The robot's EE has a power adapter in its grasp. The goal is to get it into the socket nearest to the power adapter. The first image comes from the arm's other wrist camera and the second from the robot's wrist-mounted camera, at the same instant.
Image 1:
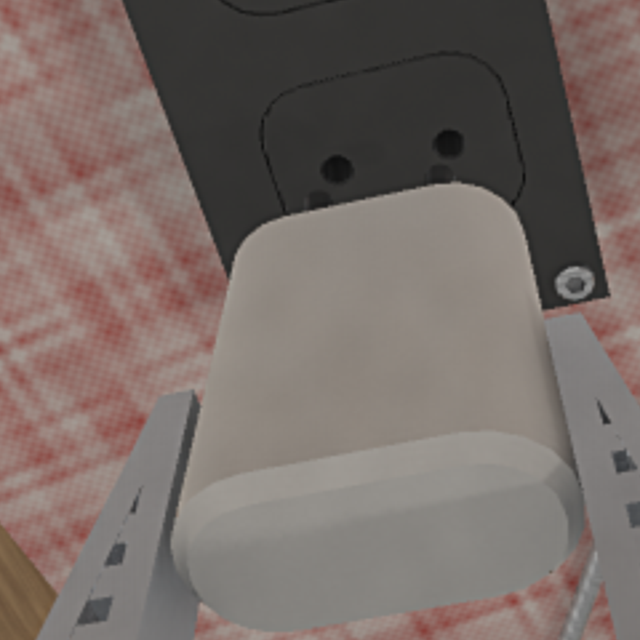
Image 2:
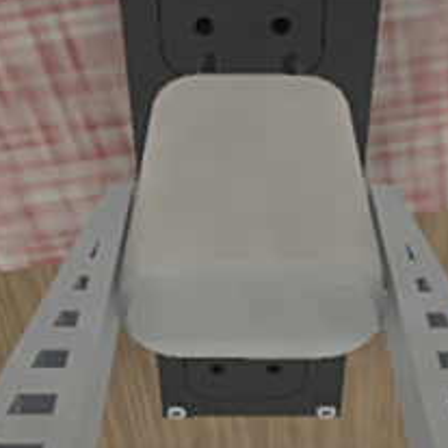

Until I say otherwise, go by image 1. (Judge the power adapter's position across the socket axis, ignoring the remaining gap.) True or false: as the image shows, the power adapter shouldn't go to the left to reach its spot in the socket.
True
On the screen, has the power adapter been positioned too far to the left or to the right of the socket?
It has been positioned too far to the left.
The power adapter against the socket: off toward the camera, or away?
toward the camera
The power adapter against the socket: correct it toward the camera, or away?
away
